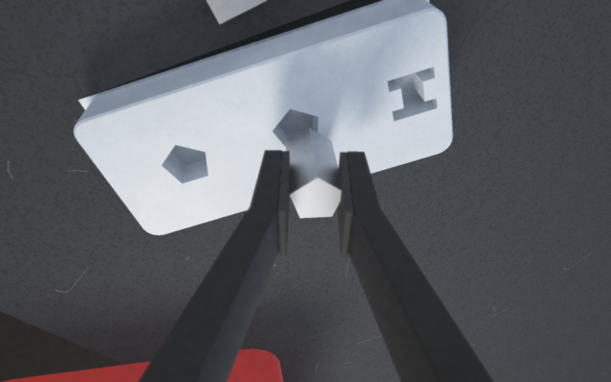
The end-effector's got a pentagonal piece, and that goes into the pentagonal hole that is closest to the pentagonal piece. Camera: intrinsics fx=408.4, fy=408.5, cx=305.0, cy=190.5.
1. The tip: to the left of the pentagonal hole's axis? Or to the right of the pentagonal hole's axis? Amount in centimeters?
0.28 cm right
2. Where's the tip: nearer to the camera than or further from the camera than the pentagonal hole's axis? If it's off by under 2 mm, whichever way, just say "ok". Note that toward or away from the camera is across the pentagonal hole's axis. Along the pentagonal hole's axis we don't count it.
Further
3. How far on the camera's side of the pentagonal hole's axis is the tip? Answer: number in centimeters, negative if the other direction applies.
-0.63
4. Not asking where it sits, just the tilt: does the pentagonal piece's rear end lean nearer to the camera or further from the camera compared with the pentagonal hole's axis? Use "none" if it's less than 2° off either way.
none
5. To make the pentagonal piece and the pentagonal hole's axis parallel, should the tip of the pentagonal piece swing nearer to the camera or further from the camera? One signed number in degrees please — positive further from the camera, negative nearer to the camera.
1
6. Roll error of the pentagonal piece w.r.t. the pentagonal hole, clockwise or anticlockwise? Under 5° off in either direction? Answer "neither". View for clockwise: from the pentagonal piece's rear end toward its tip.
Clockwise
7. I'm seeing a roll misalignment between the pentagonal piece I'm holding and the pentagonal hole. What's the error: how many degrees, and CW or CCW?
16° CW
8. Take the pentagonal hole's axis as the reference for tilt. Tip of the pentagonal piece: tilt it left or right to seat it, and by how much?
Left by 2°
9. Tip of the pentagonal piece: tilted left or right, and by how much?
Right by 2°
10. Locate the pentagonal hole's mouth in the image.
(297,130)
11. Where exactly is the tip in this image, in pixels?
(308,148)
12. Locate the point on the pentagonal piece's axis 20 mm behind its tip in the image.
(313,179)
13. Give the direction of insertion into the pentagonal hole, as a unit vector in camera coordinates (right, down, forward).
[-0.12, -0.61, 0.78]
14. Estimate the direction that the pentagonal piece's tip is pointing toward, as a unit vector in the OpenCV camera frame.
[-0.08, -0.63, 0.77]
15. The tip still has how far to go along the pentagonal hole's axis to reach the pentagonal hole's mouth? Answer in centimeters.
0.41 cm
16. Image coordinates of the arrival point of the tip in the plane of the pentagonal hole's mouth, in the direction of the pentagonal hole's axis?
(307,142)
